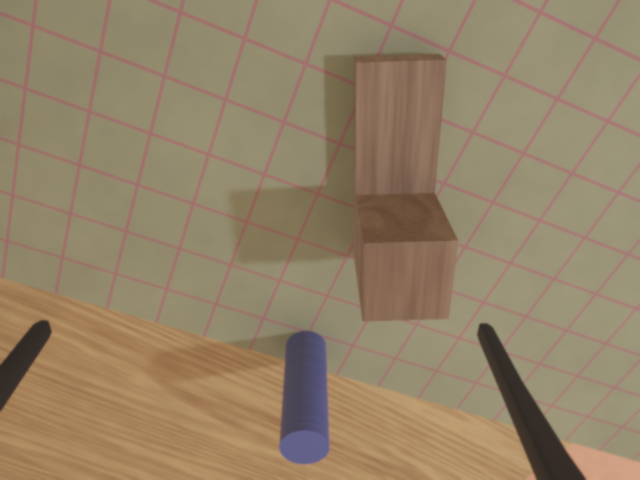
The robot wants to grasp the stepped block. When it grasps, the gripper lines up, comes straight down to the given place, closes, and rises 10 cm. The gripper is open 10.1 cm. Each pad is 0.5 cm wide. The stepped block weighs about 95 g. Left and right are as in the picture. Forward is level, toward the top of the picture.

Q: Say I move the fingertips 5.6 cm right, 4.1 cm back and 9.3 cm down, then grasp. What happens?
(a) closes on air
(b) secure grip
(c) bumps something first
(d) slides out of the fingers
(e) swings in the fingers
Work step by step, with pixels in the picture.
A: Open fingertips: (300, 262) and (532, 264)
Their height above the table: 7.2 cm
Way in: clear.
Between the pads: nothing. They close 0.7 cm short of it.
Answer: a

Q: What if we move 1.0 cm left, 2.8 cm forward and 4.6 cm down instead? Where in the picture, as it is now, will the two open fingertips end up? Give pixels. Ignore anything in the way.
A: (61, 146) and (414, 151)

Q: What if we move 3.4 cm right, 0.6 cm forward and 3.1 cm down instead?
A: (213, 238) and (567, 242)
